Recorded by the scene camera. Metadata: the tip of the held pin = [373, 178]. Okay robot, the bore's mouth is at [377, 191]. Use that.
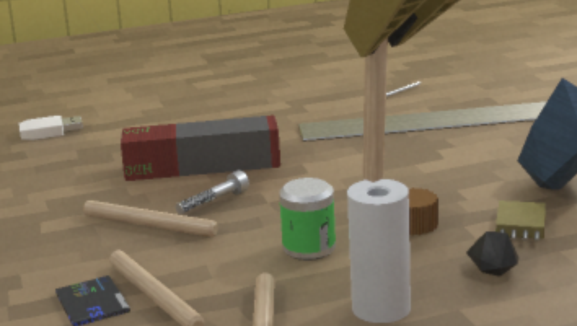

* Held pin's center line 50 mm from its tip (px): [375, 59]
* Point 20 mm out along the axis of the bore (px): [376, 143]
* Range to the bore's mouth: 40.7 cm
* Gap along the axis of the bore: 0.0110 m
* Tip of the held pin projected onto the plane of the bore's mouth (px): [373, 205]
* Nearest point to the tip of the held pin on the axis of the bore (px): [377, 165]

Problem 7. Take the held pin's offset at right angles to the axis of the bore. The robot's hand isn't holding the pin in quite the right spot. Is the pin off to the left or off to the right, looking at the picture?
It's off to the left.

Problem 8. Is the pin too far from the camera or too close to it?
Too close to the camera, by 12.5 mm.

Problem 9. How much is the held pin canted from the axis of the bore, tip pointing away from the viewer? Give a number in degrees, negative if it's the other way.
9

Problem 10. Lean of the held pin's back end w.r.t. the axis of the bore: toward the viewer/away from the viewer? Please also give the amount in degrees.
Toward, 9 deg
